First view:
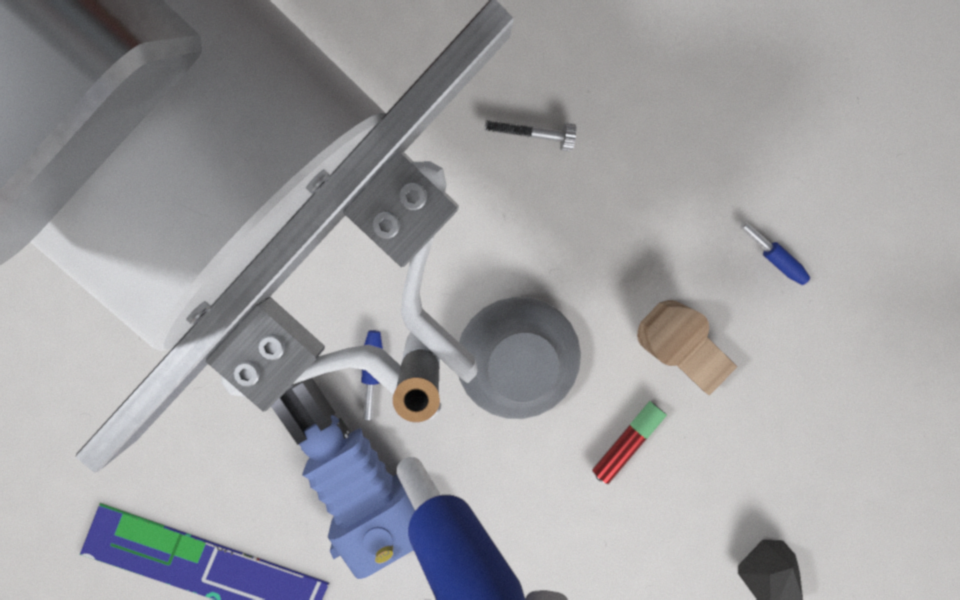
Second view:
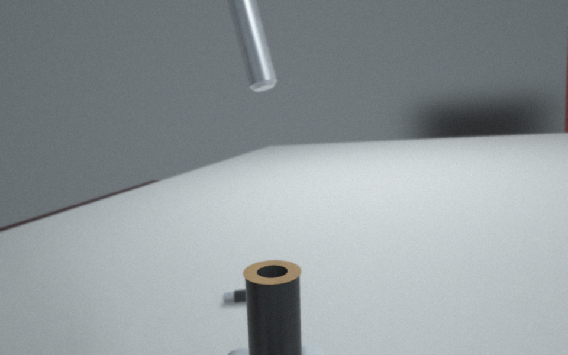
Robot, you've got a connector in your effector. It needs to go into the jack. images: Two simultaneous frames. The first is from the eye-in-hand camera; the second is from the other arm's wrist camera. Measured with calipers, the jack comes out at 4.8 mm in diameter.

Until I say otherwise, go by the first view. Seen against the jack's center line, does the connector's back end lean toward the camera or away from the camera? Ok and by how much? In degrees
toward, 4 degrees
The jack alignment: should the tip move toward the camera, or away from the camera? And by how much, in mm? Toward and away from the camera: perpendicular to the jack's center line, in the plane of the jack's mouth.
0 mm
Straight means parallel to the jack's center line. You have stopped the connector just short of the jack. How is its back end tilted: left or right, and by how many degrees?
Right, 16°
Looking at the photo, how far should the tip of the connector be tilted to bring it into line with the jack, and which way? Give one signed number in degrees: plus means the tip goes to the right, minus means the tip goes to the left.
16°
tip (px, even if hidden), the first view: (409, 467)
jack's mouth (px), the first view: (416, 400)
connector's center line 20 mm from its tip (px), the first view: (445, 534)
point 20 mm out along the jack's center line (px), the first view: (410, 446)
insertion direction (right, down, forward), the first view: [-0.04, -0.23, 0.97]
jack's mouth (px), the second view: (272, 271)
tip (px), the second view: (264, 88)
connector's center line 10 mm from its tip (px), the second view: (246, 19)
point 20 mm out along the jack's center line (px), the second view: (267, 140)
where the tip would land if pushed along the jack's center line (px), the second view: (271, 271)
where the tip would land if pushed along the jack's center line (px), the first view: (417, 400)
